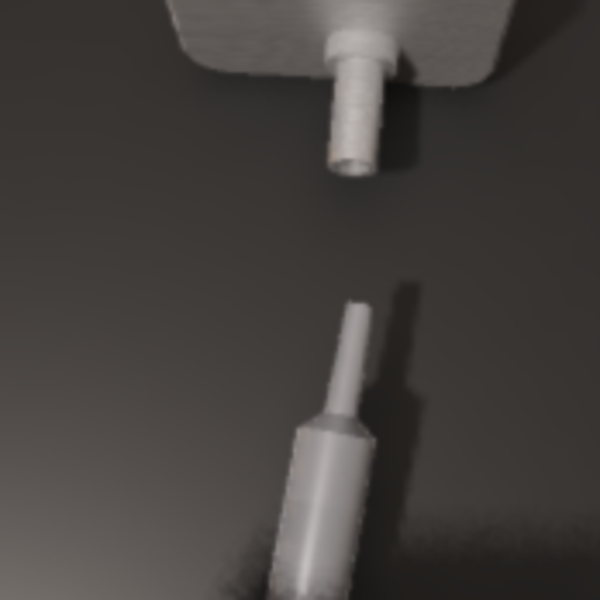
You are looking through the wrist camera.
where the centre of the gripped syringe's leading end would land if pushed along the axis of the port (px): [371, 162]
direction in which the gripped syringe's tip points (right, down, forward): [0.18, -0.98, 0.03]
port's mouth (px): [352, 167]
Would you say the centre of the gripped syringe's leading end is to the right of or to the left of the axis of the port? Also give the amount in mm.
right, 3 mm
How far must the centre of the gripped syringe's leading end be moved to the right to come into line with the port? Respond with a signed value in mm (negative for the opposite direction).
-3
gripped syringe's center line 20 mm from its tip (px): [336, 435]
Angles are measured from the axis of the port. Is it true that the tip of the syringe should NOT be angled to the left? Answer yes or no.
no
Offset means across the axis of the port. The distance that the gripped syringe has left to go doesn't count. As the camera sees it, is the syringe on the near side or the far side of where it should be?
the near side
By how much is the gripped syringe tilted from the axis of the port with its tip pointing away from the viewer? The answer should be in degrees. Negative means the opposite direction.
-3
